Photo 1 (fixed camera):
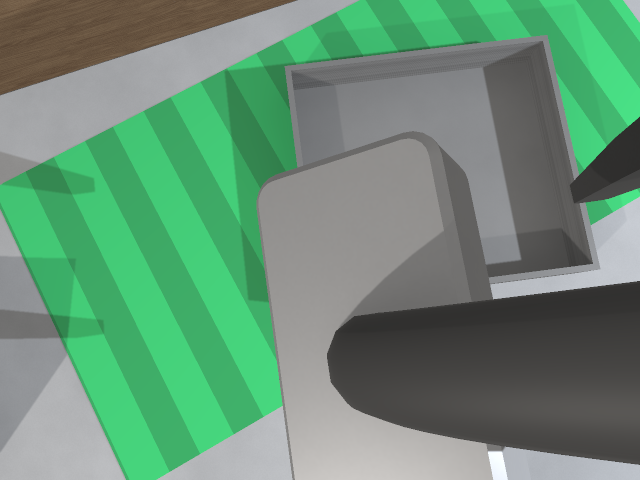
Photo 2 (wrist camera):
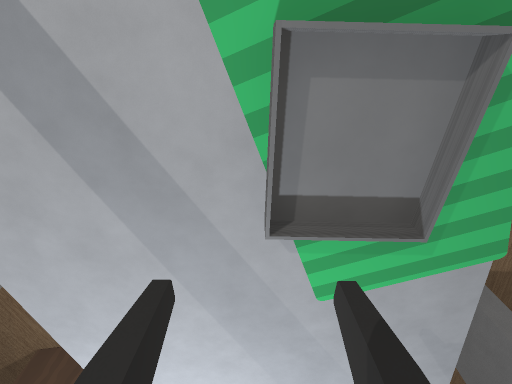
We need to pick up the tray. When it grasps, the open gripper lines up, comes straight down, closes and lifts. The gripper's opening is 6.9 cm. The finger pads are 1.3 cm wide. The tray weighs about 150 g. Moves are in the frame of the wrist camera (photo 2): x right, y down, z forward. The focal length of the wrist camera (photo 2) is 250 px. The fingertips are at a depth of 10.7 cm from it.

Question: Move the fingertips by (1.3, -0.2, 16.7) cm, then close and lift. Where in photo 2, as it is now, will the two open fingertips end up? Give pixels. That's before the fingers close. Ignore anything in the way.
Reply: (235, 227) and (298, 228)

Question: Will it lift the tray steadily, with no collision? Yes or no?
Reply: No

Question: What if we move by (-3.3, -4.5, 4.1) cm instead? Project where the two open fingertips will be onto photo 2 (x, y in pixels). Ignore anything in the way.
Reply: (140, 185) and (258, 186)

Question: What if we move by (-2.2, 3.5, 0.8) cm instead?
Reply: (130, 357) and (280, 358)

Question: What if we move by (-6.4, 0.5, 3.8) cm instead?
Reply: (85, 272) and (204, 273)

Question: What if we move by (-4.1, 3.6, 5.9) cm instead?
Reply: (140, 309) and (244, 310)

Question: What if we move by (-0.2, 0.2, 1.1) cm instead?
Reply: (176, 283) and (322, 284)

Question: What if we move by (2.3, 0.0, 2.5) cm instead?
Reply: (232, 270) and (362, 271)

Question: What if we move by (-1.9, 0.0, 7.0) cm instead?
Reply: (178, 250) and (276, 251)

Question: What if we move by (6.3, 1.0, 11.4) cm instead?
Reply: (287, 249) and (365, 250)
